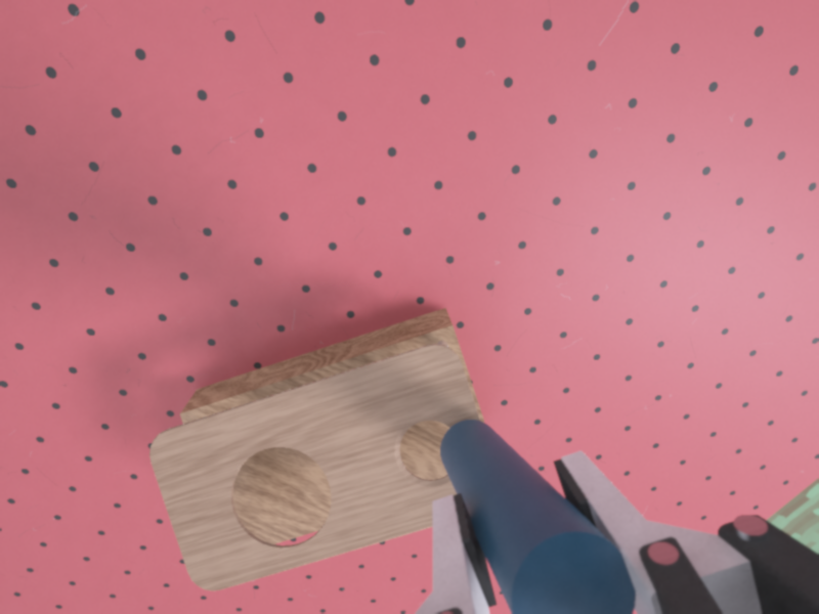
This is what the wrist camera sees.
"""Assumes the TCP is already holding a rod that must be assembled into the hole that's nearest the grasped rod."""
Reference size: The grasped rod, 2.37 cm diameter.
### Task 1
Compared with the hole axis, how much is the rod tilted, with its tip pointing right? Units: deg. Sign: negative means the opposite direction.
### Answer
-7.6

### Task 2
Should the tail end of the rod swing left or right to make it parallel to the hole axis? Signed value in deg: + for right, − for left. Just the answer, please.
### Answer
-7.6

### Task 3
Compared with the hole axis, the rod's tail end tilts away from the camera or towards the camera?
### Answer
Towards

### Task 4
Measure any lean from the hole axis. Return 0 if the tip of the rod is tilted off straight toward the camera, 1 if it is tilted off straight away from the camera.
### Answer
1

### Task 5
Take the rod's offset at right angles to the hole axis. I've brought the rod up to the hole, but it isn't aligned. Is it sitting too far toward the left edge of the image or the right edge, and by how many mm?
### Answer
The right edge, 15.7 mm

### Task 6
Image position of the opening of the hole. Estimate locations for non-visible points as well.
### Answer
[430, 451]

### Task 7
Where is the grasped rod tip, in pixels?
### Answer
[470, 450]

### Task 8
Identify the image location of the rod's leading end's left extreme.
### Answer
[440, 454]

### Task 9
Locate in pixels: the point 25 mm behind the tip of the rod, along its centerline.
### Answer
[487, 473]

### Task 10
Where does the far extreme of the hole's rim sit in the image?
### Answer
[433, 481]

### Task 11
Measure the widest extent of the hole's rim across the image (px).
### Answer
61

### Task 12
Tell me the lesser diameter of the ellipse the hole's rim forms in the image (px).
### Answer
60

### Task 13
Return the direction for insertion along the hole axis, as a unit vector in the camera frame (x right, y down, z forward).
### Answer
[0.05, -0.02, 1.00]

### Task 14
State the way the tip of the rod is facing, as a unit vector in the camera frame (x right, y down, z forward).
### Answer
[-0.08, 0.02, 1.00]

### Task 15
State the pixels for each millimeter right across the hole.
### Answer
2.5

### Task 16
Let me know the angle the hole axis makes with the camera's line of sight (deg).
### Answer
19.9

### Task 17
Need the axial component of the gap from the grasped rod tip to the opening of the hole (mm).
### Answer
2.7

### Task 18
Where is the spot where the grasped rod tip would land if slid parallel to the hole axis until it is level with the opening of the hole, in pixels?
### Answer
[469, 447]

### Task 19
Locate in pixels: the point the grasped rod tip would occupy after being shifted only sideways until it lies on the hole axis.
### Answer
[430, 454]

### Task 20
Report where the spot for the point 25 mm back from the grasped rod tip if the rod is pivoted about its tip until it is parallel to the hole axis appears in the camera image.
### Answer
[477, 477]

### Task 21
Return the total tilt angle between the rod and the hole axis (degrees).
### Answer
7.8
